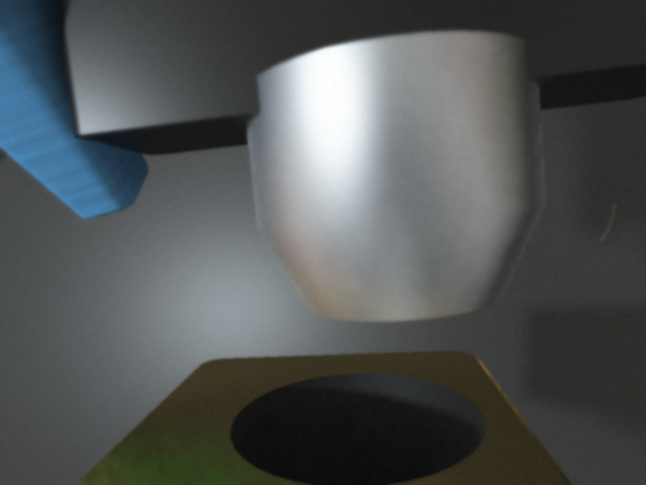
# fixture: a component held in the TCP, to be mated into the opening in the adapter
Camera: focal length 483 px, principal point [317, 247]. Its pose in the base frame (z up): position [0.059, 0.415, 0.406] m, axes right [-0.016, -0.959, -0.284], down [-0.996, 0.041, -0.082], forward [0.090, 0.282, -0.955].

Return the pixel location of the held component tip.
[402, 298]
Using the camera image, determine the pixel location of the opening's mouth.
[355, 415]
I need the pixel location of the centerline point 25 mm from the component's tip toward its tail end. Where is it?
[380, 53]
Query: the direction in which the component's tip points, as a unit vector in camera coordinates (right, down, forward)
[0.10, 0.99, 0.08]
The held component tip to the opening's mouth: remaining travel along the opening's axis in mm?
15 mm
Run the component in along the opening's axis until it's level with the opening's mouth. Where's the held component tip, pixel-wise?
[409, 434]
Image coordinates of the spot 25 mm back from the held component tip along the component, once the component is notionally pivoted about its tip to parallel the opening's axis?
[389, 52]
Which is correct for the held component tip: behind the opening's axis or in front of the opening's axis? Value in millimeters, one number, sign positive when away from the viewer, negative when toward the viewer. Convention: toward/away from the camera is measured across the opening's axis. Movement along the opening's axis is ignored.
-5
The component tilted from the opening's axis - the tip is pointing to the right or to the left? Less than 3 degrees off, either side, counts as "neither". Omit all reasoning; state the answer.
neither
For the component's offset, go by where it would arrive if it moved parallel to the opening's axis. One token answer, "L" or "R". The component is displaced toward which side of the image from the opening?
R
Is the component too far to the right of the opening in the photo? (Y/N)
Y
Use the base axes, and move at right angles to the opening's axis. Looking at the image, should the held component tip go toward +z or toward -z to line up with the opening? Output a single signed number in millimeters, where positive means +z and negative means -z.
-4
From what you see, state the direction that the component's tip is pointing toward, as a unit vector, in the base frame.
[-0.98, -0.03, -0.18]
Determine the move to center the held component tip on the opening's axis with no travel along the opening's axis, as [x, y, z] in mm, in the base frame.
[0.6, 6.7, -3.6]
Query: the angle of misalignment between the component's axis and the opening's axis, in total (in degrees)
2 degrees
